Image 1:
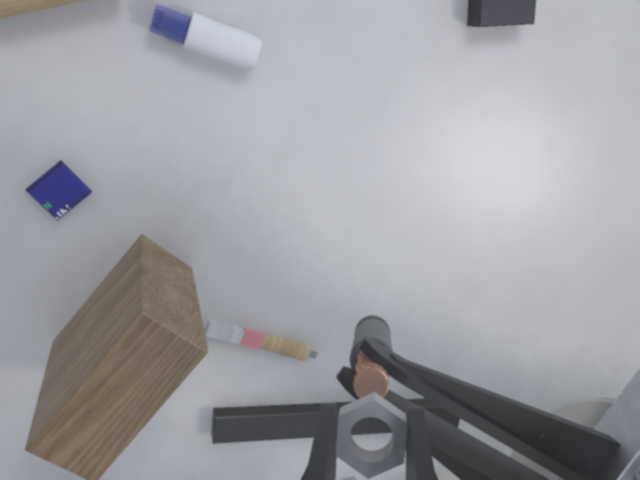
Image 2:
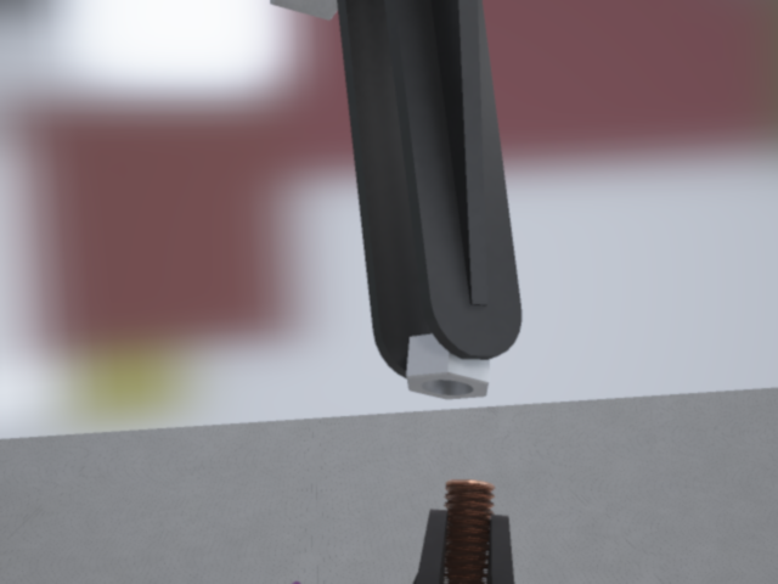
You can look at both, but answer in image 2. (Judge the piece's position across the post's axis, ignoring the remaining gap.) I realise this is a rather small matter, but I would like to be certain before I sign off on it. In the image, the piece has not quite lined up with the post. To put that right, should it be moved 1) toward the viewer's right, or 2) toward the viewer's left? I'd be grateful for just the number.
1
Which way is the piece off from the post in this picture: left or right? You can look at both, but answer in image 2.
left
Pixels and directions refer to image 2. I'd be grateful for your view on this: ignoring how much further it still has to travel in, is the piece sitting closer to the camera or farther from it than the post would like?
closer
